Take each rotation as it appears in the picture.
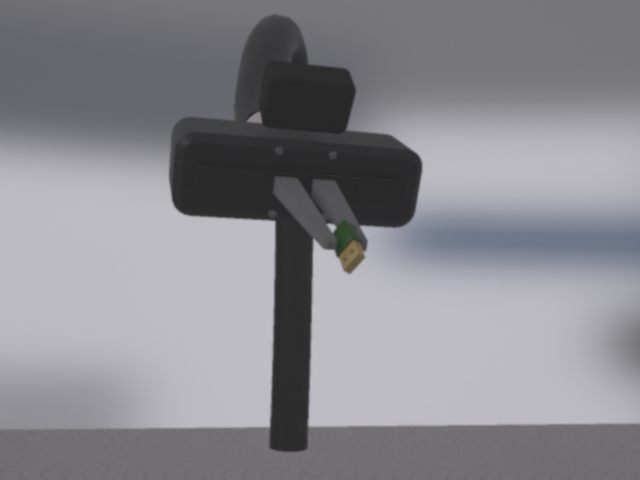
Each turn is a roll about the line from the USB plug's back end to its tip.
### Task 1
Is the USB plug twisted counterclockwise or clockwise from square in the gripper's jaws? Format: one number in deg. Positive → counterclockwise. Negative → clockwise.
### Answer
-28
